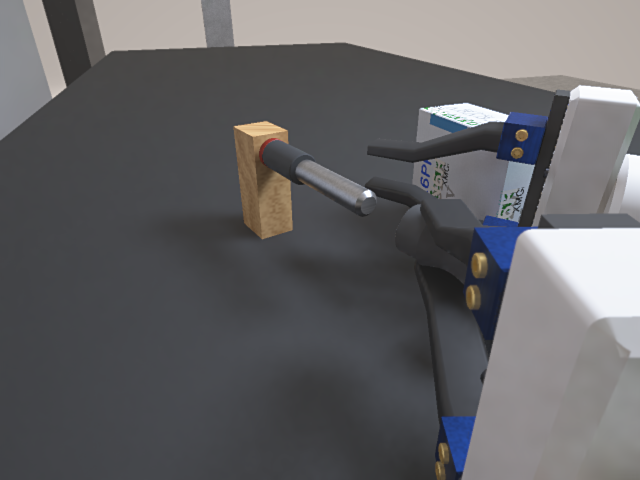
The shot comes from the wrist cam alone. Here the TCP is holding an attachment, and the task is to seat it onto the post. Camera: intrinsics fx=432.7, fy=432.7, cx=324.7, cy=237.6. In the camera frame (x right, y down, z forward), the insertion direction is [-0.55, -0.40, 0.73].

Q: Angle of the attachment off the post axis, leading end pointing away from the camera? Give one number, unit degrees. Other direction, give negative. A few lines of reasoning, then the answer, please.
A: Leading end at (411, 227)
10 mm back along its center line: (431, 237)
If it were straight, that would be at (429, 237)
The difference has a component of 2.3 px further from the camera
At about 1.54 px/mm, that's 2.3 / 1.54 = 1.5 mm
Its tail end leans asin(1.5 / 10) = 9° that way, so its leading end points nearer to the camera
=> -9

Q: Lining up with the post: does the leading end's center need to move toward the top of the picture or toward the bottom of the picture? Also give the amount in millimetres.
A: down, 0.2 mm

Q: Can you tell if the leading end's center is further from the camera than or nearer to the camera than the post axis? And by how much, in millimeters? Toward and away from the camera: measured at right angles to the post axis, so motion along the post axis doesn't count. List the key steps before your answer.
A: Leading end at (411, 227), post at (368, 205)
Gap along the axis ≈ 31.4 mm
Pushed straight on, it lands at (363, 201)
Its miss has a component of 6.7 px nearer to the camera
Scale that way ≈ 1.55 px/mm
Offset = 6.7 / 1.55 = 4.3 mm
=> nearer, 4.3 mm

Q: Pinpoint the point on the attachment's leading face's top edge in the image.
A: (423, 205)

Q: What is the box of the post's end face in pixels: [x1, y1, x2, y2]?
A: [361, 196, 376, 214]

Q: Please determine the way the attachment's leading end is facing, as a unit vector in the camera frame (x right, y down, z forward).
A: [-0.67, -0.39, 0.63]

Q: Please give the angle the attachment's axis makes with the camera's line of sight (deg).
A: 60°

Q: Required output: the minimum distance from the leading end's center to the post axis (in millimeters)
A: 4.3 mm
